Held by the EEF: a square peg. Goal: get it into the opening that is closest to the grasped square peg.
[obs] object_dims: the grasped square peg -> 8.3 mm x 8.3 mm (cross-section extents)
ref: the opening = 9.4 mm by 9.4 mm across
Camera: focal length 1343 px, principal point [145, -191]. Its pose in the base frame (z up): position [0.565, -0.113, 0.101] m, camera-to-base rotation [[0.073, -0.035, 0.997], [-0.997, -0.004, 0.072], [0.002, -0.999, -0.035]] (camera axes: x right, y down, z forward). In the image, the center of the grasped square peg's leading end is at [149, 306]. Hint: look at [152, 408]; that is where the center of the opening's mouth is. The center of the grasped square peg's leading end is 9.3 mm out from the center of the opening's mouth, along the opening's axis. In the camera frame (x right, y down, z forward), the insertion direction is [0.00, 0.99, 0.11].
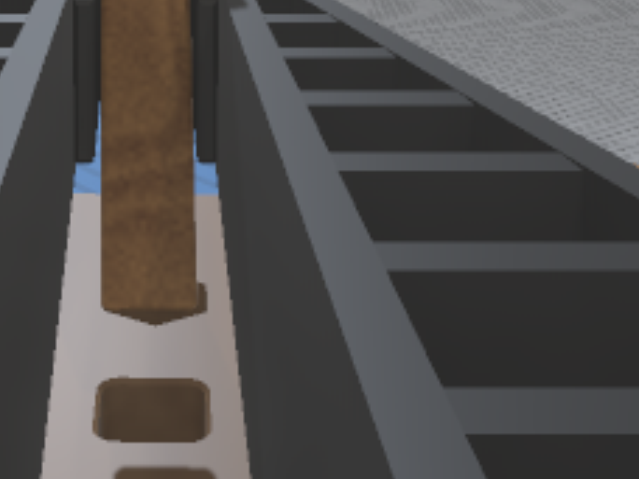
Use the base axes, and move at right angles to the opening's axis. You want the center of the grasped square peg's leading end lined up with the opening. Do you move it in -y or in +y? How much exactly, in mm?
0 mm

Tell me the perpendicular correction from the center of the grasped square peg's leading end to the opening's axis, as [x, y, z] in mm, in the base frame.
[-0.4, -0.3, 0.0]

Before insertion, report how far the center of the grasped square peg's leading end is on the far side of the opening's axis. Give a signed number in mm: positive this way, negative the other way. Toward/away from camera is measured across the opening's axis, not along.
0

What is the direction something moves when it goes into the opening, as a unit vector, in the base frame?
[0.08, 0.00, -1.00]

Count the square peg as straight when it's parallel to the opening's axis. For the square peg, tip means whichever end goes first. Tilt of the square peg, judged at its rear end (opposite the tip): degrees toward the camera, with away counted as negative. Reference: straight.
-23°

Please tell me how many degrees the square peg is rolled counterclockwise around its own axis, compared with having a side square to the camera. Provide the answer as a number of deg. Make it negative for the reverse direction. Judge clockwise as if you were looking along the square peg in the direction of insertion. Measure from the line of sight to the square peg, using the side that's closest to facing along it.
0

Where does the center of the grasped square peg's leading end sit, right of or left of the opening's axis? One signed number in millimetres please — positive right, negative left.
0

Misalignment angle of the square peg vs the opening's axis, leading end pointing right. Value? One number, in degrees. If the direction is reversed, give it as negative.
1
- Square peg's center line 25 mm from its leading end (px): [145, 22]
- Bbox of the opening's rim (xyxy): [96, 379, 206, 440]
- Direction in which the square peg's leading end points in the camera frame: [0.01, 0.96, -0.29]
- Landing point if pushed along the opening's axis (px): [149, 406]
